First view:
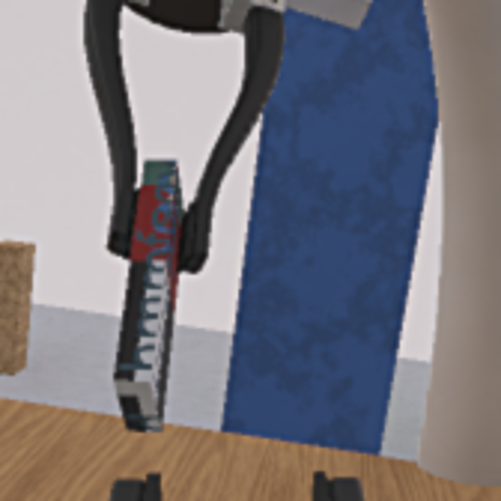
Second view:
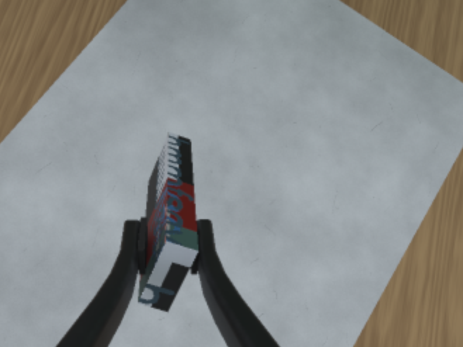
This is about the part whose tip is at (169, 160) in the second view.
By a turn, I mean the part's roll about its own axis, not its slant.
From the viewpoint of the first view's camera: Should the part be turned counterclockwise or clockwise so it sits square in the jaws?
clockwise
